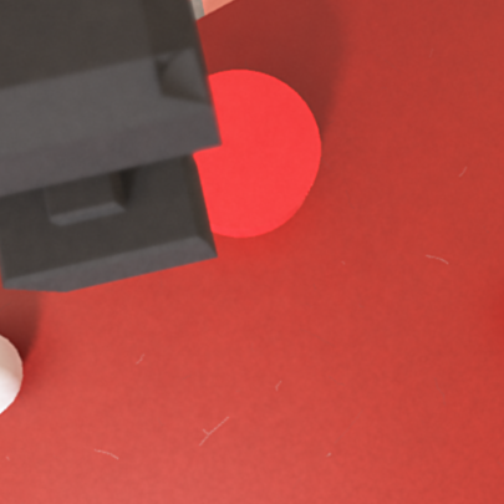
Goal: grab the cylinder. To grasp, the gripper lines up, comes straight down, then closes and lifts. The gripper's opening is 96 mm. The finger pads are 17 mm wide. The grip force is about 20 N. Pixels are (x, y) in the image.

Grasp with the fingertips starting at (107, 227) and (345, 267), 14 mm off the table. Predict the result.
A finger catches its edge, and pushes it aside.
